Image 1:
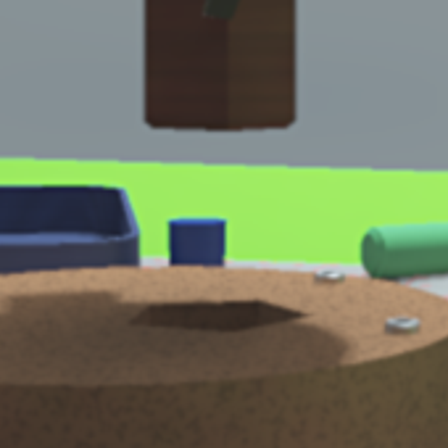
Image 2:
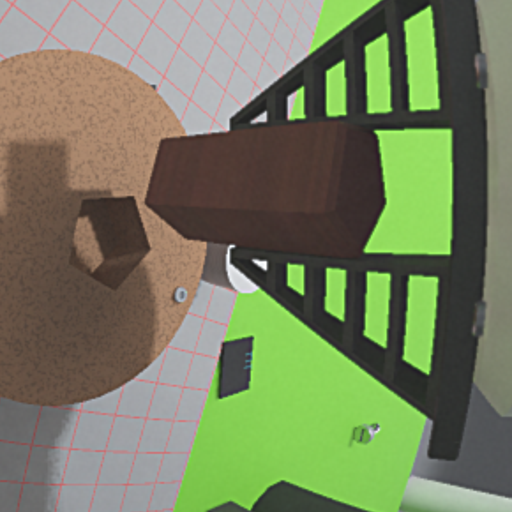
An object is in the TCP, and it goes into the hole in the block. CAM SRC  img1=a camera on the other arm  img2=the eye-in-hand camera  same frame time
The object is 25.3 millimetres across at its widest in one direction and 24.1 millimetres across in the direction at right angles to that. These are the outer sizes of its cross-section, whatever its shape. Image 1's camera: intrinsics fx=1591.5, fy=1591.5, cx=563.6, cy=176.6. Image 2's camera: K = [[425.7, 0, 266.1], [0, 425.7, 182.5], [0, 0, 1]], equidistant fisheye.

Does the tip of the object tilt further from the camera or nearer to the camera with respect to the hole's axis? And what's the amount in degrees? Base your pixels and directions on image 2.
0 degrees

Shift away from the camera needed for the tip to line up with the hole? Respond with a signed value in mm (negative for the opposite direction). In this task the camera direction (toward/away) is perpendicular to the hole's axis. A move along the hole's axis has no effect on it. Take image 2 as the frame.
-0.2

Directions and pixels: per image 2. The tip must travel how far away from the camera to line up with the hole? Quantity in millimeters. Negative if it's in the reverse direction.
-0.2

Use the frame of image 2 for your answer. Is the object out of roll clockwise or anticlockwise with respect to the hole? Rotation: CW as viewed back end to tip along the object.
Clockwise

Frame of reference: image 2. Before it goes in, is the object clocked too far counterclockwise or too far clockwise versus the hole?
clockwise

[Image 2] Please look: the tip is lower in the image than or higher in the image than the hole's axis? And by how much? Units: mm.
16.5 mm higher
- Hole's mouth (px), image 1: [216, 314]
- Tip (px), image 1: [217, 127]
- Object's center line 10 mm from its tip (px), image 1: [217, 68]
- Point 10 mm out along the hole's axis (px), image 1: [216, 254]
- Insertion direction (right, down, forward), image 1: [-0.02, 1.00, 0.09]
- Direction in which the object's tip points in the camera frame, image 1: [-0.02, 1.00, 0.09]
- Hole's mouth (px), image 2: [111, 240]
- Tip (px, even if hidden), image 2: [182, 185]
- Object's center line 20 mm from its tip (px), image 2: [244, 185]
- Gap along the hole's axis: 29.6 mm
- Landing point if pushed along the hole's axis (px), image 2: [116, 184]
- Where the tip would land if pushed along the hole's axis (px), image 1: [218, 297]

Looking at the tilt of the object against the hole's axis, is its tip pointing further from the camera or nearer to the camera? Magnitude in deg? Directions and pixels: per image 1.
0 degrees
